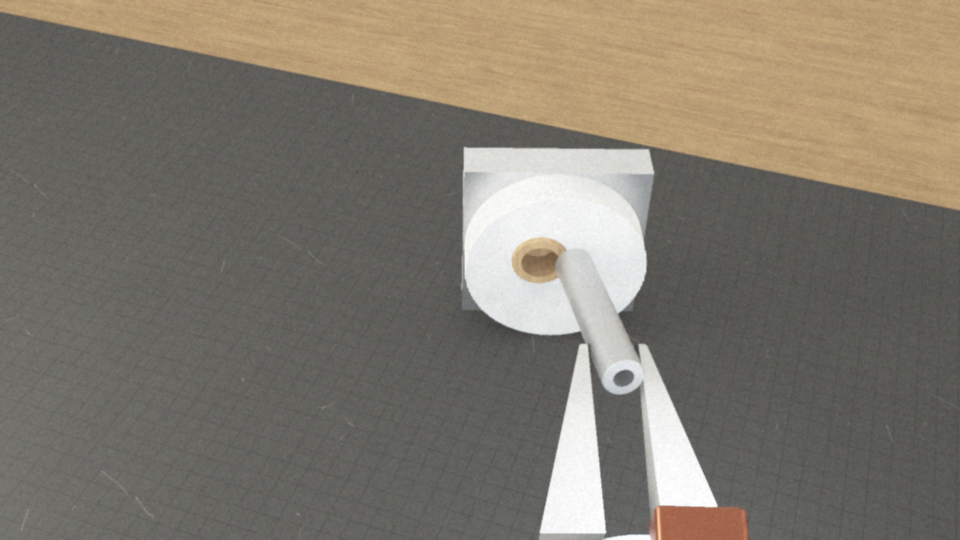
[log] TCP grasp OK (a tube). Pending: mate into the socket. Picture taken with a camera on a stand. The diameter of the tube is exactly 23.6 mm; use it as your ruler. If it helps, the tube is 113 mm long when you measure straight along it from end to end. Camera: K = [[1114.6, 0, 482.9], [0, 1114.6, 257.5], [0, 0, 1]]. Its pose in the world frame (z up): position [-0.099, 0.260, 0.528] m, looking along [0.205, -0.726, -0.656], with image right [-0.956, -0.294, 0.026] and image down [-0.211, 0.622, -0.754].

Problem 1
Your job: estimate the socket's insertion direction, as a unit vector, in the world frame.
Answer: [0.31, -0.95, 0.00]
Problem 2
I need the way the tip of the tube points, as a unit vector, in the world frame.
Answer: [0.45, -0.88, -0.14]
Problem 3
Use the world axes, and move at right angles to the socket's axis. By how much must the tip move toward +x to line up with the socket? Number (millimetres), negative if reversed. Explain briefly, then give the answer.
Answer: Move to the right ≈ -20.6 mm, along [-0.94, -0.31, 0.14]
Move further from the camera ≈ 0.3 mm, along [-0.14, -0.04, -0.99]
x: -20.6 × -0.94 + 0.3 × -0.14 = 19.3 mm
So: 19.3
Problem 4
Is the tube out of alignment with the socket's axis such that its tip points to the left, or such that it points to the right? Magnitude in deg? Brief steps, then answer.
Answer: Tip at (573, 264)
50 mm back along its center line: (594, 310)
If it were straight, that would be at (580, 320)
The difference has a component of 14.5 px to the right
At about 1.71 px/mm, that's 14.5 / 1.71 = 8.5 mm
Its rear end leans asin(8.5 / 50) = 10° that way, so its tip points to the left
So: left, 10°
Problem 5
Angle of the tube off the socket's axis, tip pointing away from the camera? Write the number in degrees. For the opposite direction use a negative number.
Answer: 7
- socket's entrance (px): (540, 262)
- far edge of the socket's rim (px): (541, 276)
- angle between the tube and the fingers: 23°
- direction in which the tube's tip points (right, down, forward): [-0.17, -0.54, 0.83]
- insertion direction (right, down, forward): [-0.02, -0.66, 0.75]
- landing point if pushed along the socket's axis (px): (573, 259)
